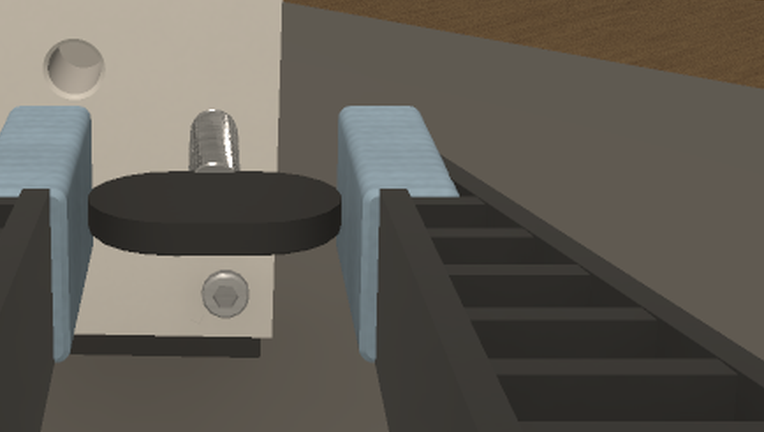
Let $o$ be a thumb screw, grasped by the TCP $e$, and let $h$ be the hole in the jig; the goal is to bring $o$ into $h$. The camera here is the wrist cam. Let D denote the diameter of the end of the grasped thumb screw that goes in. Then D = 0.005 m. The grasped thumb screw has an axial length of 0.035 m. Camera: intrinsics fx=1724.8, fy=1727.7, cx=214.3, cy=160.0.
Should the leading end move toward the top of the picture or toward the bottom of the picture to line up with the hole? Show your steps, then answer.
Leading end at (213, 131), hole at (74, 69)
Gap along the axis ≈ 14.6 mm
Pushed straight in, it lands at (213, 98)
Its miss has a component of 29.2 px toward the bottom of the picture
Scale that way ≈ 8.77 px/mm
Offset = 29.2 / 8.77 = 3.3 mm
So: up
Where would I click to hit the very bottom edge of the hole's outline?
(74, 95)
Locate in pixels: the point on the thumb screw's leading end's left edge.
(190, 131)
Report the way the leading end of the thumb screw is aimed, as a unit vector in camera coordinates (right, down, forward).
[0.00, -0.27, 0.96]
